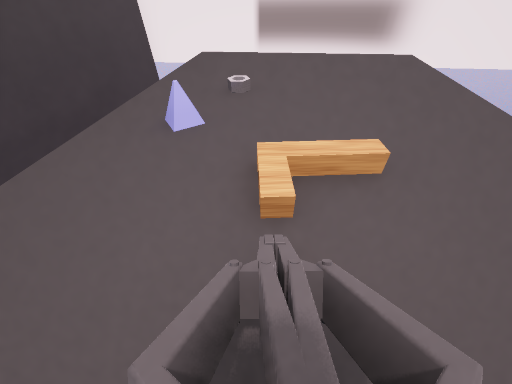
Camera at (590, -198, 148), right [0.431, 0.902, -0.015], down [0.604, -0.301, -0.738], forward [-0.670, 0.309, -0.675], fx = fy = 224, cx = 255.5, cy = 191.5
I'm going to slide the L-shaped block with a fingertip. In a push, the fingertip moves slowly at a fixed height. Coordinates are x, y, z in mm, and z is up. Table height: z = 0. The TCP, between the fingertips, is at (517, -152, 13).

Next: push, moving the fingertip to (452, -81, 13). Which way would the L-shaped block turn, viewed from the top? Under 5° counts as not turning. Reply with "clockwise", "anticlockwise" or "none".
none

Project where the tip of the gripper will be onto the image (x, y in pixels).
(304, 172)

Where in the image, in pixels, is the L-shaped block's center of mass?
(306, 165)
